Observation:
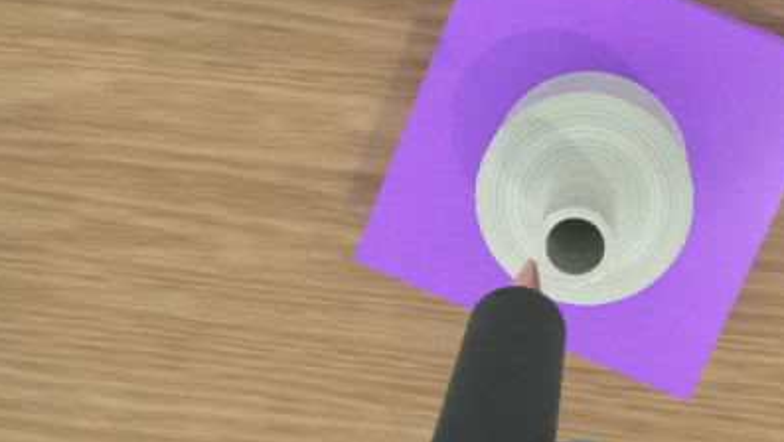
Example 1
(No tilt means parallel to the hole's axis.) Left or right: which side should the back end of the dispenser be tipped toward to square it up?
Left
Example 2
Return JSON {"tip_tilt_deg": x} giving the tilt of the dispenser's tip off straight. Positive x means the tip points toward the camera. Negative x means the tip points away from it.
{"tip_tilt_deg": 2}
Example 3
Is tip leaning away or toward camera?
toward
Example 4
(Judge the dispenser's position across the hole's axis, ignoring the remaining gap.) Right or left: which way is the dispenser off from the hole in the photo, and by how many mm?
Left, 7.9 mm
